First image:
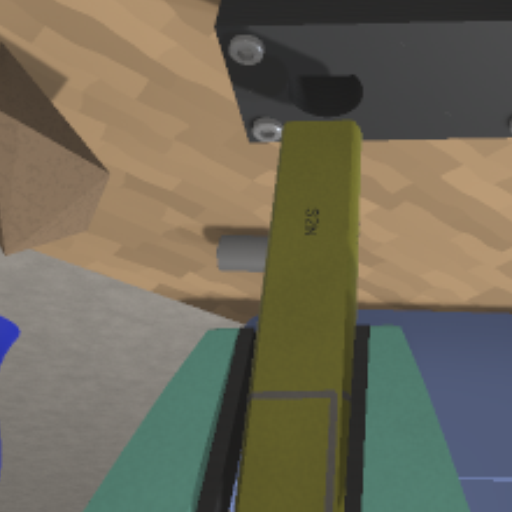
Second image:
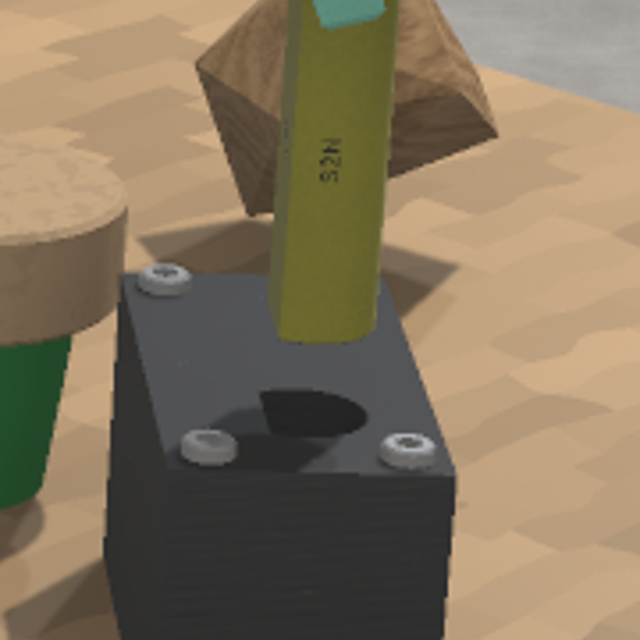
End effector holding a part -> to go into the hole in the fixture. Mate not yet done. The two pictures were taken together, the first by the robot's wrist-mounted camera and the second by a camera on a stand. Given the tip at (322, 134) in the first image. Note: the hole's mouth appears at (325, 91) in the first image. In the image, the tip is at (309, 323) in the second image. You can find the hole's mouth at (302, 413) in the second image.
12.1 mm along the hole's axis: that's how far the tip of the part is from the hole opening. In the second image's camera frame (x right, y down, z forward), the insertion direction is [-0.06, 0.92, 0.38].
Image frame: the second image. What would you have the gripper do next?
It's lined up and straight, so guide it straight in.

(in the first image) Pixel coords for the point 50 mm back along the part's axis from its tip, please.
(303, 373)

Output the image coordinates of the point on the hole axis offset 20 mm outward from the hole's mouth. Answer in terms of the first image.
(319, 164)

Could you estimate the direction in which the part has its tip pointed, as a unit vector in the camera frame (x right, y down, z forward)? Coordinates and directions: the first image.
[-0.01, -0.77, 0.63]

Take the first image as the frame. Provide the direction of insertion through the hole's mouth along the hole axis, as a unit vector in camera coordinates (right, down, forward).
[-0.01, -0.77, 0.63]

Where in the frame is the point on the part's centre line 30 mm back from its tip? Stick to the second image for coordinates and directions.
(326, 96)

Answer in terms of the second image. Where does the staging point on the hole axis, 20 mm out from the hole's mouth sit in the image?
(313, 264)

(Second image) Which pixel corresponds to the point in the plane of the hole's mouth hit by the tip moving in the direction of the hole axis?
(303, 412)

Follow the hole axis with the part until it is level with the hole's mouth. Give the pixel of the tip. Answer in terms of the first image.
(325, 91)
